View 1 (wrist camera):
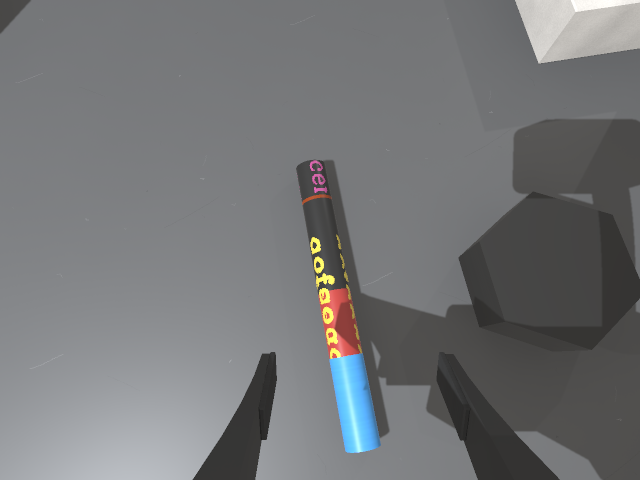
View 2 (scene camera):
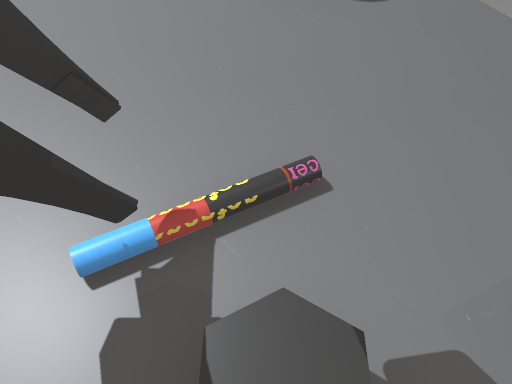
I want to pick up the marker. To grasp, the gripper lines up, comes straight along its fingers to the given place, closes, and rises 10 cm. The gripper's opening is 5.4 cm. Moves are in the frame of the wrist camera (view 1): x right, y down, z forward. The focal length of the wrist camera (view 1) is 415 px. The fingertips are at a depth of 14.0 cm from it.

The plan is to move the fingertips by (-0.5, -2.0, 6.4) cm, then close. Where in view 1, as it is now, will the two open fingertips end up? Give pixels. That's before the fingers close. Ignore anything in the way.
(279, 286) and (389, 285)

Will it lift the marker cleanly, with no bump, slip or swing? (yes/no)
yes

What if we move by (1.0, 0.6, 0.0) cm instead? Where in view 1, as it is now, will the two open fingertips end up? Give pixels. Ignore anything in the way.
(306, 383) and (467, 384)
